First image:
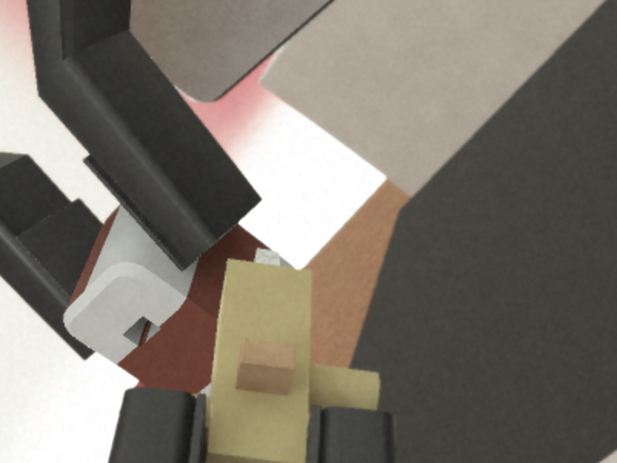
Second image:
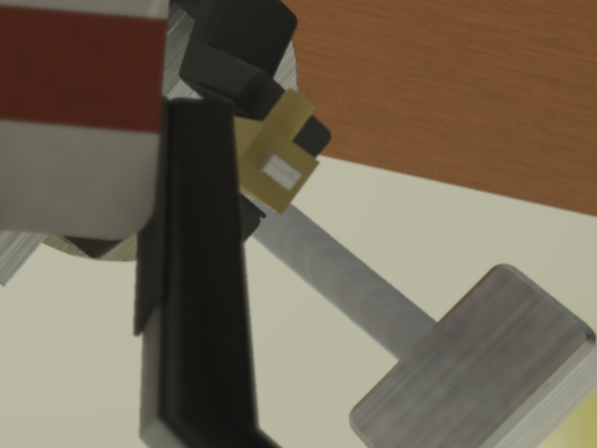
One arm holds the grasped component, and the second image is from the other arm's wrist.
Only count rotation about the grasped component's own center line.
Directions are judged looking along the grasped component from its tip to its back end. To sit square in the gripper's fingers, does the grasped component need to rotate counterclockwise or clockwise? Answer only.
clockwise
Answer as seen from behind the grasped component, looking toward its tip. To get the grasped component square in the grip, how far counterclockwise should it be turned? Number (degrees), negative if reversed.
4.0
